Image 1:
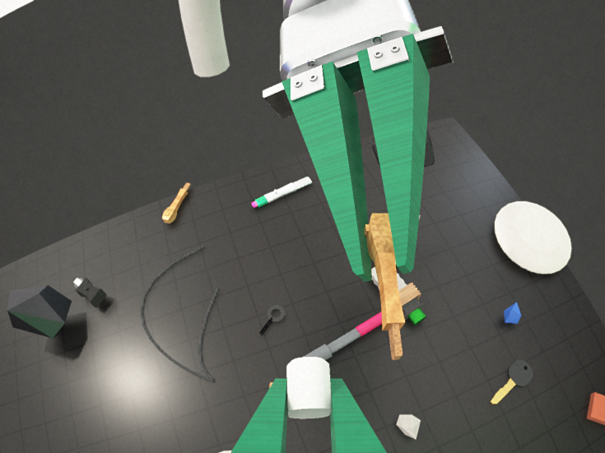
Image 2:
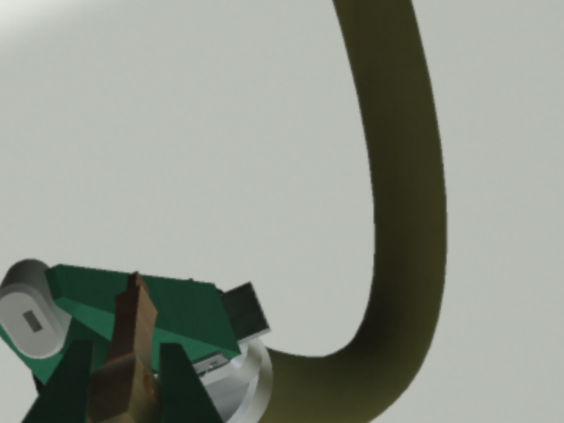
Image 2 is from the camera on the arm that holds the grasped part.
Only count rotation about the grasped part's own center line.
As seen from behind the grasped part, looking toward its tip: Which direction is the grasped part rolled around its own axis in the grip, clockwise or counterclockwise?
Counterclockwise

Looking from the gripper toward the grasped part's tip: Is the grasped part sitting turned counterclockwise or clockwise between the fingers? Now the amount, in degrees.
30.1° counterclockwise

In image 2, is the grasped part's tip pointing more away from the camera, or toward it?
Away
